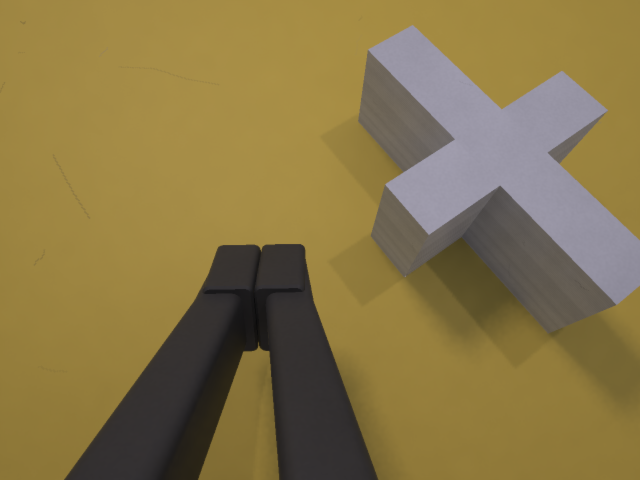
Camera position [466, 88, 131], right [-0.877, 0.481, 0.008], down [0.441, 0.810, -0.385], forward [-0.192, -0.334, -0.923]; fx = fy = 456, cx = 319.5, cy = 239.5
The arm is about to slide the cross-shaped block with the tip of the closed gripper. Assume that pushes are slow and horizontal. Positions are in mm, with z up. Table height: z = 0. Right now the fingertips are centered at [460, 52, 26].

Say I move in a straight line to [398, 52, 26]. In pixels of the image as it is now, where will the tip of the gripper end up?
[471, 169]

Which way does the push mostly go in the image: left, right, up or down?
right

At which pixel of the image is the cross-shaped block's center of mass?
[479, 178]

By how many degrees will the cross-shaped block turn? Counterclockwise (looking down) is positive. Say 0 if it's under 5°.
0
